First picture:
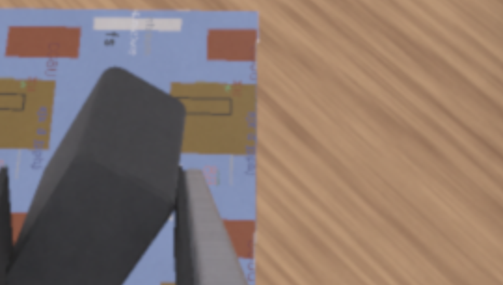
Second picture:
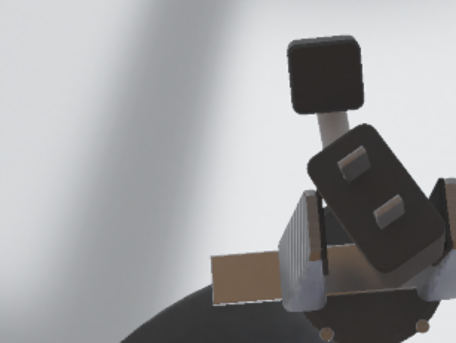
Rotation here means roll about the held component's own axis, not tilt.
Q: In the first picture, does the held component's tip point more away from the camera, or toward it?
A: away
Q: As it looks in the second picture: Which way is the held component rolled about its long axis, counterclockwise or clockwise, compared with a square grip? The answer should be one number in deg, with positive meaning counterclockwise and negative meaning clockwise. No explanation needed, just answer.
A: 30
